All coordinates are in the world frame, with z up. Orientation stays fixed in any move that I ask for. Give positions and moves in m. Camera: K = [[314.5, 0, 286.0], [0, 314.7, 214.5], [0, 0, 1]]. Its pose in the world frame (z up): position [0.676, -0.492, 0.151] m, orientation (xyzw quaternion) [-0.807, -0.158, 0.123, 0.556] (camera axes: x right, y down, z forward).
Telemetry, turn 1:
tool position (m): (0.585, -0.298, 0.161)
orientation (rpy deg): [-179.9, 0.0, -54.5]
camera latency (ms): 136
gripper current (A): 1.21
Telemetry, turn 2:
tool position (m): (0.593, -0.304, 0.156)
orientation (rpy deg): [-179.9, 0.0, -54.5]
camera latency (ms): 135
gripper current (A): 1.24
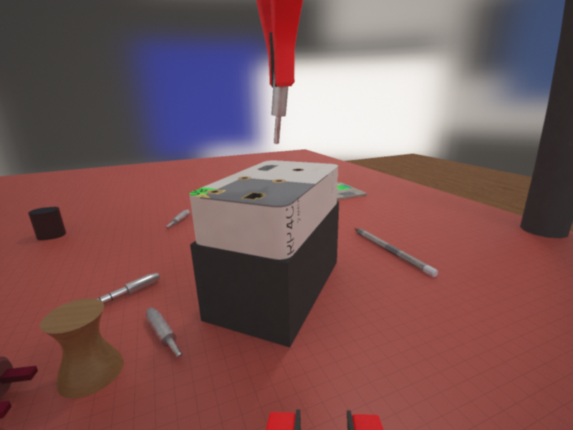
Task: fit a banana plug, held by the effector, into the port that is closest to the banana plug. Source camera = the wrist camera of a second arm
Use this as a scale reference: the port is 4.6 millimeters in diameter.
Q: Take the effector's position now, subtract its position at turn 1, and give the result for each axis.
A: (0.008, -0.006, -0.005)
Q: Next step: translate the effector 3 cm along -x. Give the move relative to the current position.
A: (-0.030, 0.000, 0.000)
